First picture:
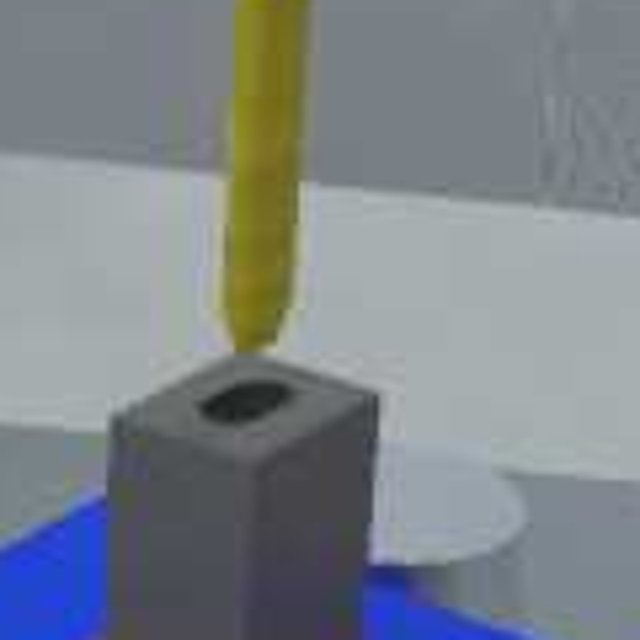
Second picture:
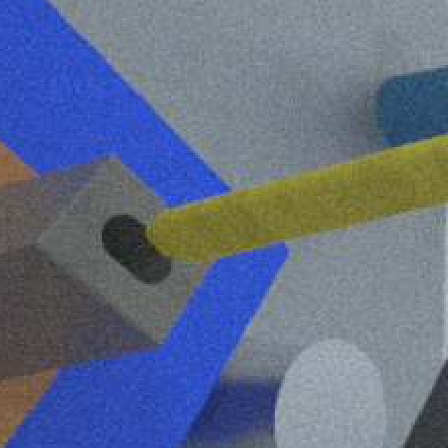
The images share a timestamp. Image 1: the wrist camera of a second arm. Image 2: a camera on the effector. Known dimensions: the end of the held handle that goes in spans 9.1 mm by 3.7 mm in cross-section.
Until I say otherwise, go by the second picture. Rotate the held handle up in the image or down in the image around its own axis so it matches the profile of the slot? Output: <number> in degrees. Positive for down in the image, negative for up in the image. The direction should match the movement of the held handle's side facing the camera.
1.2
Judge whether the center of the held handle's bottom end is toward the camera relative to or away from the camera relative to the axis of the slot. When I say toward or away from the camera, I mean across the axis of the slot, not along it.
toward
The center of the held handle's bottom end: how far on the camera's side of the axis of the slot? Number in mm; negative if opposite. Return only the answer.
2
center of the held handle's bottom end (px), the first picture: [255, 344]
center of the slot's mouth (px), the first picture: [247, 401]
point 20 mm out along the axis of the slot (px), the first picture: [256, 206]
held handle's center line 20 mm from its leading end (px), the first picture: [266, 144]
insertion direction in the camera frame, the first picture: [-0.06, 0.85, 0.53]
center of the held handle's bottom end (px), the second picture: [161, 241]
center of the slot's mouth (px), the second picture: [138, 249]
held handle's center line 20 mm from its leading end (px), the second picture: [275, 212]
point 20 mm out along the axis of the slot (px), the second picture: [249, 221]
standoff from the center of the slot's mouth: 7 mm
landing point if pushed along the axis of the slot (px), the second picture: [123, 251]
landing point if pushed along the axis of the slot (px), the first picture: [252, 410]
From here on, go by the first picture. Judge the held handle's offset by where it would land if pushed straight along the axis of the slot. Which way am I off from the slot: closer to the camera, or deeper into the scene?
Closer to the camera.
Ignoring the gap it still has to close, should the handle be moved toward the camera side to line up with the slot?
No
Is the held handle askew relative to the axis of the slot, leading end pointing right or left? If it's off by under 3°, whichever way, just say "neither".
neither
